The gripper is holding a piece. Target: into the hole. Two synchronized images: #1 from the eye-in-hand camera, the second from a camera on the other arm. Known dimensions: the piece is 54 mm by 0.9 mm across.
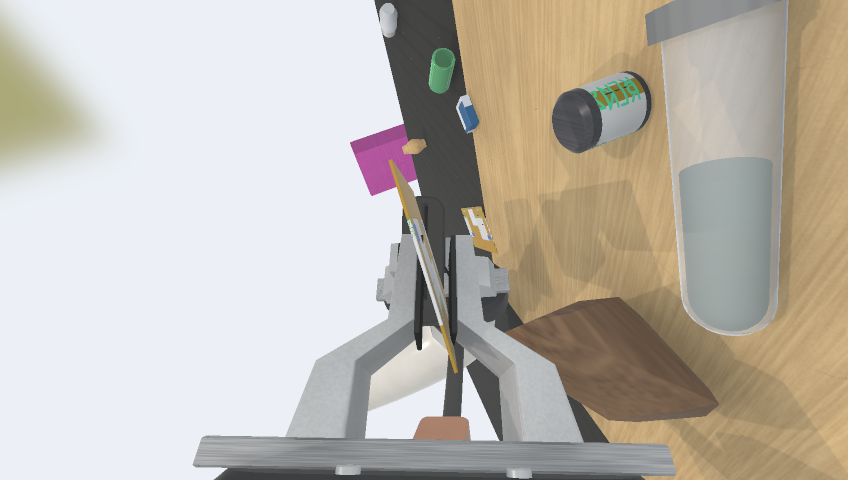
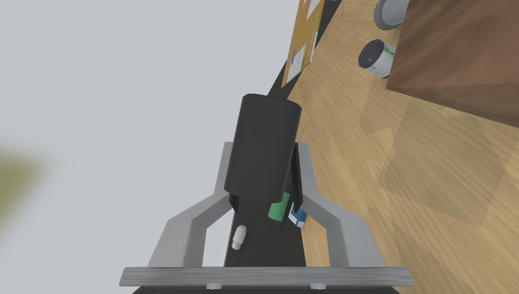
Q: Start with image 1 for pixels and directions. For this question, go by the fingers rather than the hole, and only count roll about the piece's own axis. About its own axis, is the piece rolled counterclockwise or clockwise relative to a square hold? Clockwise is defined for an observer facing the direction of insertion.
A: Counterclockwise
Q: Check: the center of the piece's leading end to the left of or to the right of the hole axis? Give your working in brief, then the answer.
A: Tip at (428, 243), hole at (424, 251)
Gap along the axis ≈ 23.7 mm
Pushed straight in, it lands at (428, 240)
Its miss has a component of 4.0 px right
Scale that way ≈ 1.74 px/mm
Offset = 4.0 / 1.74 = 2.3 mm
Answer: Right
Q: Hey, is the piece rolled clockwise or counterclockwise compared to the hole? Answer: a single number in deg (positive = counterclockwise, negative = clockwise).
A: +18
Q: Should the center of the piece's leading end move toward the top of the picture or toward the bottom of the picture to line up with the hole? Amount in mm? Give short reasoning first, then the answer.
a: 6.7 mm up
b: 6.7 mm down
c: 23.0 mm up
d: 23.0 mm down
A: Tip at (428, 243), hole at (424, 251)
Gap along the axis ≈ 23.7 mm
Pushed straight in, it lands at (428, 240)
Its miss has a component of 11.6 px toward the top of the picture
Scale that way ≈ 1.73 px/mm
Offset = 11.6 / 1.73 = 6.7 mm
Answer: b
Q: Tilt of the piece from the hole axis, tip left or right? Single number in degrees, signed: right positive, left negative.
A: 0
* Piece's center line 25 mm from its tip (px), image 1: (427, 247)
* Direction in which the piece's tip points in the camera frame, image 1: [-0.01, -0.05, 1.00]
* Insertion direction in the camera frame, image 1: [-0.01, -0.05, 1.00]
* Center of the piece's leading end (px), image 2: (292, 78)
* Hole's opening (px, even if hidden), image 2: (280, 114)
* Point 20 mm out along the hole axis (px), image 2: (287, 79)
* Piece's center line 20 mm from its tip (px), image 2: (299, 44)
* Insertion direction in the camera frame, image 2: [-0.21, 0.98, 0.02]
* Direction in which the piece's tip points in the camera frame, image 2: [-0.21, 0.98, 0.02]
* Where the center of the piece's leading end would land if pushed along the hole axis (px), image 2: (284, 116)
